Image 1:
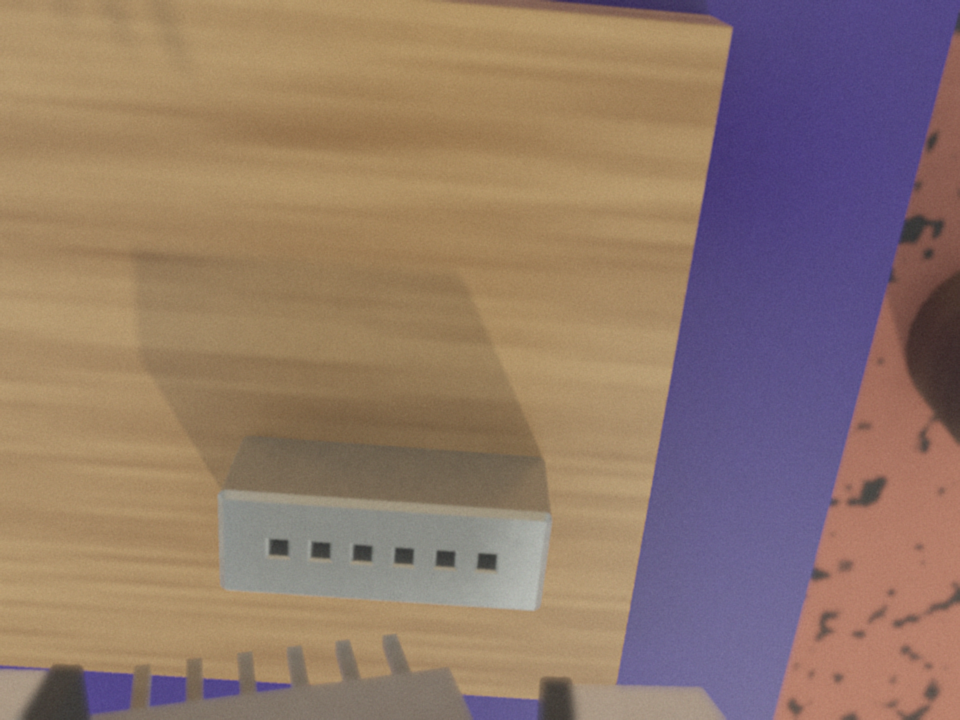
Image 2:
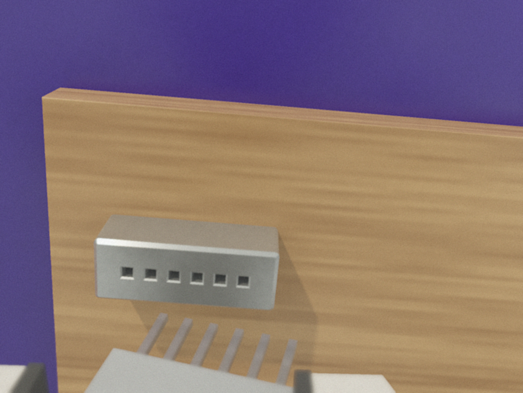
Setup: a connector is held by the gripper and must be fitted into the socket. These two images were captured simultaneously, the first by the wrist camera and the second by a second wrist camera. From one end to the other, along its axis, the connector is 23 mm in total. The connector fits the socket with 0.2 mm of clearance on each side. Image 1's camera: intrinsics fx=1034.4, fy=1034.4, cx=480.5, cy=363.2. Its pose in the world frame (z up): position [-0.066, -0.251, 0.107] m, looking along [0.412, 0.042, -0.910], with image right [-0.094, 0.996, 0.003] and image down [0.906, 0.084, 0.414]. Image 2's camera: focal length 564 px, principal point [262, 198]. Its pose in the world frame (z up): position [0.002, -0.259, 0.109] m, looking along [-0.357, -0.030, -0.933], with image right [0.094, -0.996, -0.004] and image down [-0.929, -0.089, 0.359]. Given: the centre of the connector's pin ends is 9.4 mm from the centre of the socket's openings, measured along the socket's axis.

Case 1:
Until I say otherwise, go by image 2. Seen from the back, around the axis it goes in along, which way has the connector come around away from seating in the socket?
Counterclockwise
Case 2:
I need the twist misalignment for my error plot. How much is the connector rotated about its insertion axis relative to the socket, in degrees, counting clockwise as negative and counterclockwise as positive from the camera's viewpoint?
3.0°
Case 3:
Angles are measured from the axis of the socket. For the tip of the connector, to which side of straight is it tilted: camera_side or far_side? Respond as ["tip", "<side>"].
["tip", "camera_side"]
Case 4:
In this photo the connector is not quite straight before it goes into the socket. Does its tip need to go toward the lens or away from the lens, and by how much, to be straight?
Away from the lens, 13.5°
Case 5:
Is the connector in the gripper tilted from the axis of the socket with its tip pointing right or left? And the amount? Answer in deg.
right, 12.5°
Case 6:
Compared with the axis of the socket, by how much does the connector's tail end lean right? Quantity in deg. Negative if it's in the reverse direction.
-12.5
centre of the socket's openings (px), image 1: [383, 556]
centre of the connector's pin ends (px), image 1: [269, 655]
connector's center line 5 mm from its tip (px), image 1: [277, 707]
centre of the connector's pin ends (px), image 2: [227, 329]
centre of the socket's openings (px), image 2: [185, 277]
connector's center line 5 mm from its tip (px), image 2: [209, 369]
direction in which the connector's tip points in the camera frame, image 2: [0.26, -0.51, 0.82]
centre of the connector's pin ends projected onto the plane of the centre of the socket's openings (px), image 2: [232, 279]
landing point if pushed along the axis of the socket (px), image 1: [298, 552]
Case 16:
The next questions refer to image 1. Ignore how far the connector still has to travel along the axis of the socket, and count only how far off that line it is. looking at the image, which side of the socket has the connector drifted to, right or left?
left
